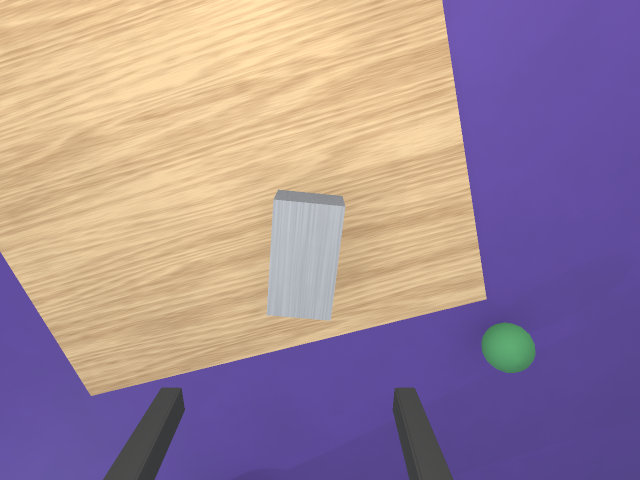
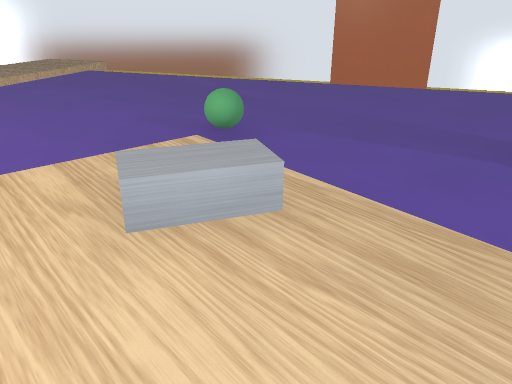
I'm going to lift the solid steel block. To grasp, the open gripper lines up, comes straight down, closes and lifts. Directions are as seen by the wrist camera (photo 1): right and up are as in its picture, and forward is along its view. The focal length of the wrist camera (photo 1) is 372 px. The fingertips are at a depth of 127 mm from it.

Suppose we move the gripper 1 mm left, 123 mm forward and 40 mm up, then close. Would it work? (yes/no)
yes

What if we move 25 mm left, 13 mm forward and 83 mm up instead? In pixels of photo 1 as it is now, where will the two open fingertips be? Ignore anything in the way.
(130, 163) and (321, 163)

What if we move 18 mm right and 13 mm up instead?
(235, 361) and (445, 361)
